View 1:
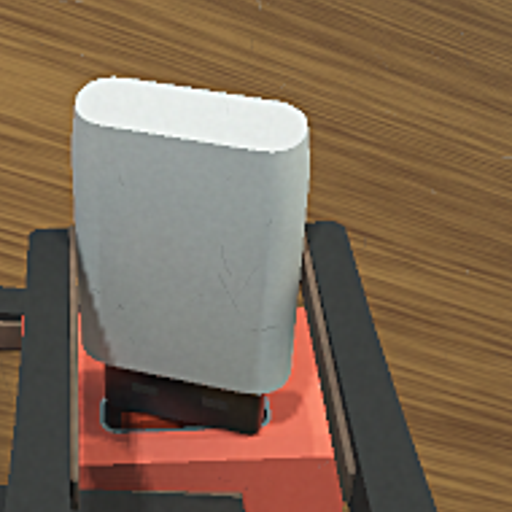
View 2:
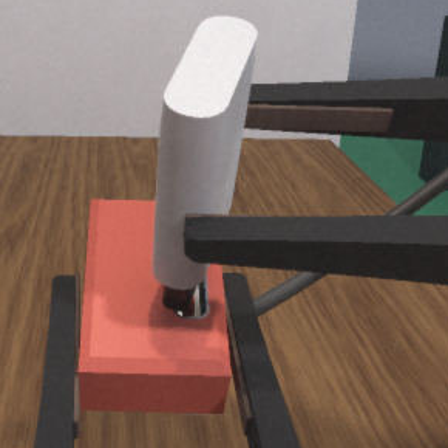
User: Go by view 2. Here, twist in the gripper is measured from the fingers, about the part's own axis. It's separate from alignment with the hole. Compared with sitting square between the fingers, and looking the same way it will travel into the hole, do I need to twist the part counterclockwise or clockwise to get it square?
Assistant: counterclockwise
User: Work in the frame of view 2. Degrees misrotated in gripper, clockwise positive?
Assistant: +18°
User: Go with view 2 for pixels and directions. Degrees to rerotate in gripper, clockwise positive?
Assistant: -18°
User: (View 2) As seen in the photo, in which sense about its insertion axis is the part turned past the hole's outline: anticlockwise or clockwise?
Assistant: clockwise
